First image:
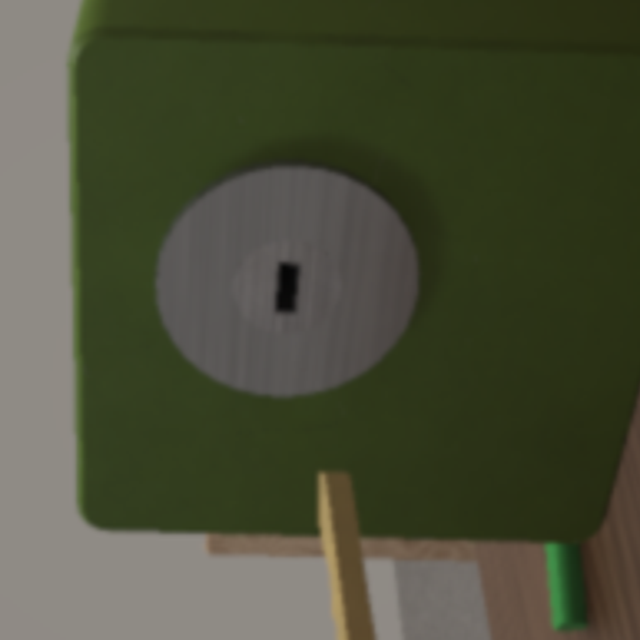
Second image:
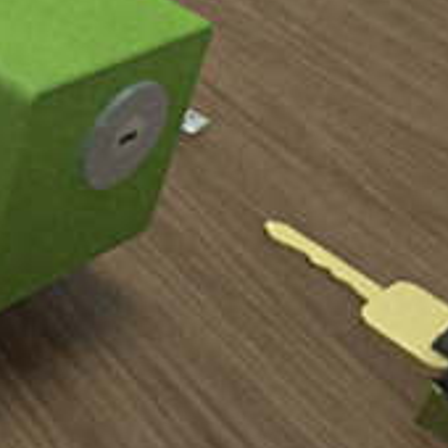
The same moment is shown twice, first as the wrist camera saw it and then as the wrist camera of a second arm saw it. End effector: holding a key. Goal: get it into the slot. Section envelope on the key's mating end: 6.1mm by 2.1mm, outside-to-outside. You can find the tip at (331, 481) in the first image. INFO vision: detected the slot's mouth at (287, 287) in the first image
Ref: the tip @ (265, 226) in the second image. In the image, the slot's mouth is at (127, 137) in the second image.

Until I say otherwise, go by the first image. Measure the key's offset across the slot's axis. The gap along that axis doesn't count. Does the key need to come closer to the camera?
No.

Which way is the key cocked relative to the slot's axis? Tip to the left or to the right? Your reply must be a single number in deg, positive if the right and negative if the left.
-0.2

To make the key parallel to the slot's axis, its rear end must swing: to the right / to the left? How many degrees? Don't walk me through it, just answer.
left, 0.2°
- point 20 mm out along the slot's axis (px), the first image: (298, 387)
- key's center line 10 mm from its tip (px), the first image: (343, 559)
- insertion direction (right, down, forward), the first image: [0.00, -0.56, 0.83]
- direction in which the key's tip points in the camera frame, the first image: [0.00, -0.56, 0.83]
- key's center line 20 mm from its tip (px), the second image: (345, 279)
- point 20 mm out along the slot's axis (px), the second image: (193, 181)
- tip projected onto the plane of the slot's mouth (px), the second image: (133, 139)
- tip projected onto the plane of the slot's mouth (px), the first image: (302, 266)

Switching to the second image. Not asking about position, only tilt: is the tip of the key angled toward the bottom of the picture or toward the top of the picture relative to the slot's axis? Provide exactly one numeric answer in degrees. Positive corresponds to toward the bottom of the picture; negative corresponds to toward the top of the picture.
-0.5

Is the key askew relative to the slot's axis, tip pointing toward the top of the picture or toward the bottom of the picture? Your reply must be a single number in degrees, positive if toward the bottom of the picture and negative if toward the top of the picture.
-0.5
